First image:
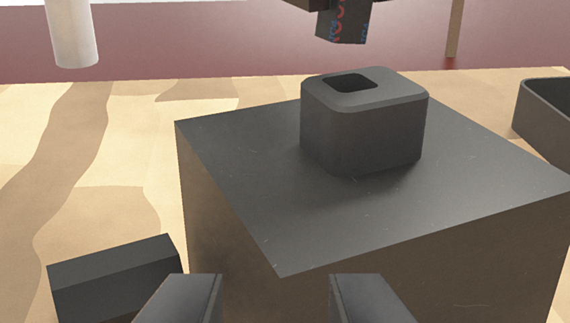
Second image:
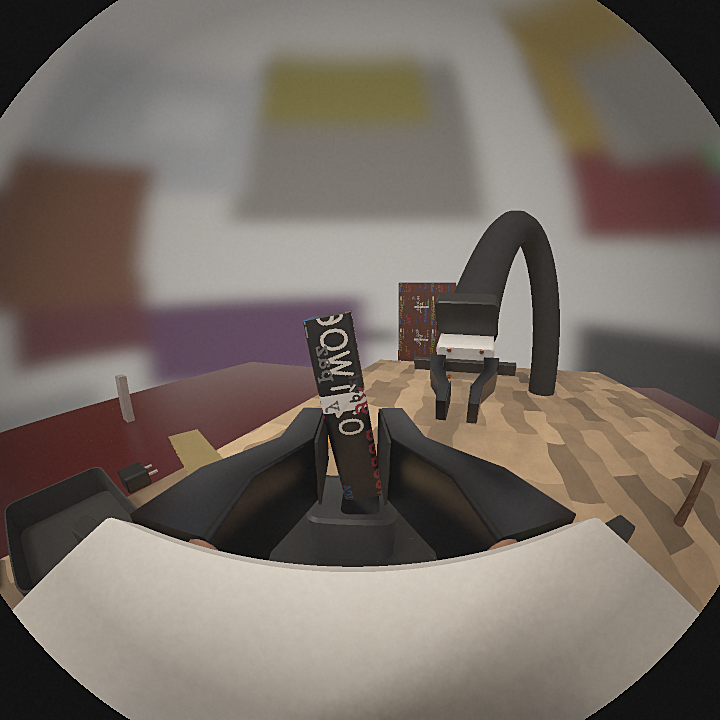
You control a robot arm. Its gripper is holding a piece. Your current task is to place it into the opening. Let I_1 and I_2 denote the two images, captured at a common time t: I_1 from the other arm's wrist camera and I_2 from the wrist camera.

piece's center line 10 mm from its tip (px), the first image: (344, 11)
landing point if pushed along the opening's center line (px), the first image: (338, 77)
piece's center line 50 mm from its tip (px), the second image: (338, 369)
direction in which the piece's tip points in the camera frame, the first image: [-0.12, 0.92, 0.37]
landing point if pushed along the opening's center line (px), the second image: (362, 511)
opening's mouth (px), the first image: (349, 82)
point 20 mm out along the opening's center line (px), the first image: (353, 29)
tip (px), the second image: (363, 486)
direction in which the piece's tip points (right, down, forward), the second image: [0.17, 0.96, 0.21]
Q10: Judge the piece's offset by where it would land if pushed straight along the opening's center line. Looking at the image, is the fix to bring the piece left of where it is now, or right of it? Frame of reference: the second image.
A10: The fix is to bring it left.
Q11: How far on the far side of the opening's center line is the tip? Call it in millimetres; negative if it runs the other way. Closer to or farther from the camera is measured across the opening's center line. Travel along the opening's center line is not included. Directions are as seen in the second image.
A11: -6.6
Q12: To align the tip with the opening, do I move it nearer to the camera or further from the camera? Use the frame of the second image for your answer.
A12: further
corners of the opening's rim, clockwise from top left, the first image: (318, 78), (357, 72), (381, 86), (341, 94)
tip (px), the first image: (339, 39)
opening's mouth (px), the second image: (360, 502)
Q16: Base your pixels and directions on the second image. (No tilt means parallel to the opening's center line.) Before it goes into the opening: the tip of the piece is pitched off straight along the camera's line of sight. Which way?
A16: Away from the lens
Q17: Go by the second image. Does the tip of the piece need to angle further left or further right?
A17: Further left
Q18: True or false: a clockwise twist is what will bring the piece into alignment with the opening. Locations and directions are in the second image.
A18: True
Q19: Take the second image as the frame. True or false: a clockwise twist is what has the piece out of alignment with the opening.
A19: False
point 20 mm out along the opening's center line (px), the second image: (360, 466)
